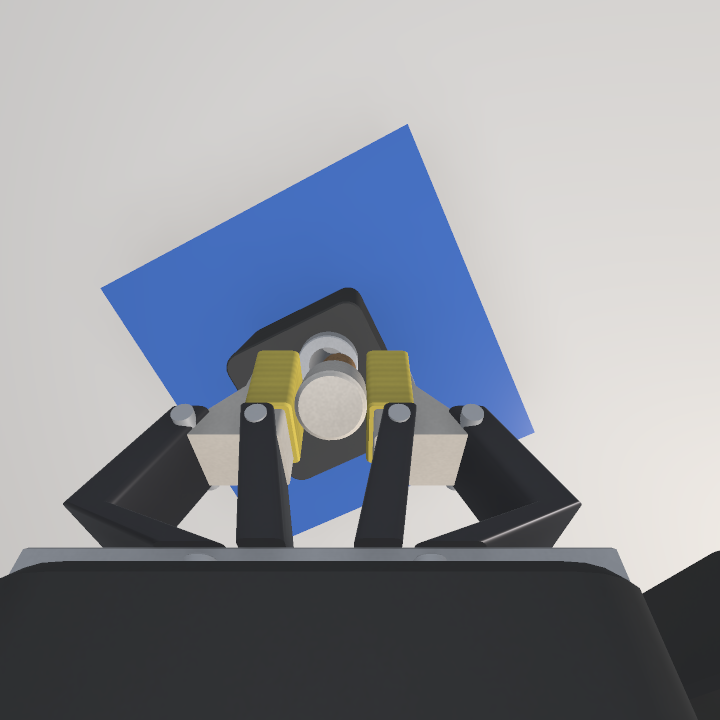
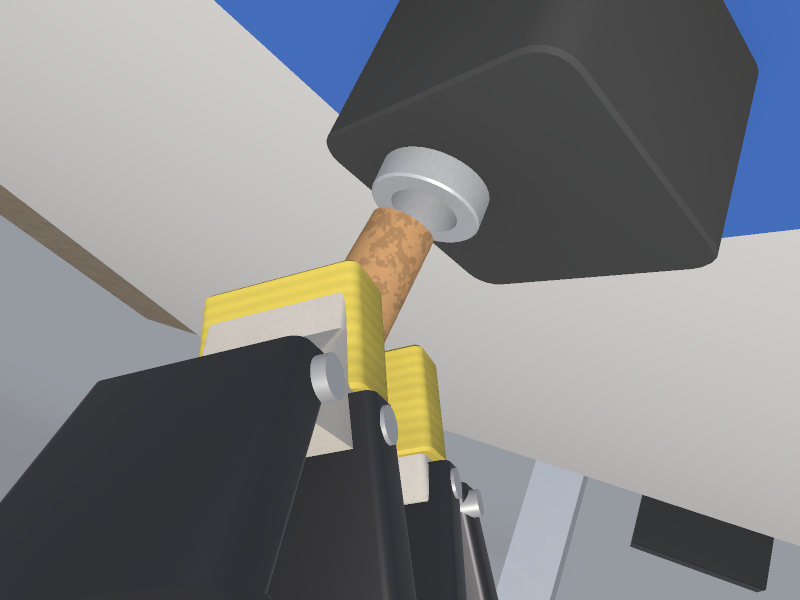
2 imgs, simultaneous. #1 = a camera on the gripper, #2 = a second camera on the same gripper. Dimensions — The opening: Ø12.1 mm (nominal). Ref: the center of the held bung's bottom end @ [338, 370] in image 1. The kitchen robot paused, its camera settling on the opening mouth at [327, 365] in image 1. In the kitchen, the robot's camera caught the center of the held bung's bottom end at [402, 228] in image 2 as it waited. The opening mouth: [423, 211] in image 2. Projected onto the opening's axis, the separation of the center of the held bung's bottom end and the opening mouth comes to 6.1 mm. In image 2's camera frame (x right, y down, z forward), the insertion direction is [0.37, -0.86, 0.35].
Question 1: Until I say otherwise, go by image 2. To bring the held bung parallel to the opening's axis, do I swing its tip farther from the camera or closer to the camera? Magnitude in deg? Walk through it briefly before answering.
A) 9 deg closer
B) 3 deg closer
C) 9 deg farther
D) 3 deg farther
If it were straight, the held bung would be seen about 63° from end-on
It's seen about 66° from end-on
Its tail end leans 66 - 63 = 3° farther from the camera, so its tip points closer to the camera
Answer: D
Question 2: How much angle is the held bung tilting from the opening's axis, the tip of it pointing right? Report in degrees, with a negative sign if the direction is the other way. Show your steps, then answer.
Tip at [402, 228]
10 mm back along its center line: [375, 279]
If it were straight, that would be at [379, 280]
The difference has a component of 4.4 px left
At about 6.32 px/mm, that's 4.4 / 6.32 = 0.7 mm
Its tail end leans asin(0.7 / 10) = 4° that way, so its tip points right
Answer: 4
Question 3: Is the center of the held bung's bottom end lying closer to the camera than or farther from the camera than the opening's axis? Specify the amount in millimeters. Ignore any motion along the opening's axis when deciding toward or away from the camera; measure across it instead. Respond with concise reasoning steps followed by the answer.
Image 2: tip at [402, 228], opening at [423, 211]
Image 1: tip at [338, 370], opening at [327, 365]
Let g be the gap along the axis, d the offset away from image 2's camera, and s the offset to the right in image 2
s ≈ -2.1 mm
In image 2 it looks 3.9 mm out along the axis: 0.88 g + 0.48 d + 0.01 s = 3.9
In image 1 it looks 3.6 mm across the axis (right is positive): -0.95 d - 0.32 s = 3.6
Solving: g = 6.1 mm, d = -3.1 mm
Answer: Closer, 3.1 mm
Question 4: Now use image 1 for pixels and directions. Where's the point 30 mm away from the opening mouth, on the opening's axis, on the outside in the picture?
[320, 399]
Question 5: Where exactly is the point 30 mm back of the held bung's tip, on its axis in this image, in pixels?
[332, 398]
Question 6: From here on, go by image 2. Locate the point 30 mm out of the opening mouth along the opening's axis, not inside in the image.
[355, 368]
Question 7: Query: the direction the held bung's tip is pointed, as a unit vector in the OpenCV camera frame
[0.44, -0.85, 0.30]
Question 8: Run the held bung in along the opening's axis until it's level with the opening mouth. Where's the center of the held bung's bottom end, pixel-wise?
[416, 198]
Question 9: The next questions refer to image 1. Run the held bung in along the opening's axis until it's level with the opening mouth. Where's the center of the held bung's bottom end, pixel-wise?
[339, 364]
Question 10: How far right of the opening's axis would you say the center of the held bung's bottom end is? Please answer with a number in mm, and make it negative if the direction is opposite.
3.6
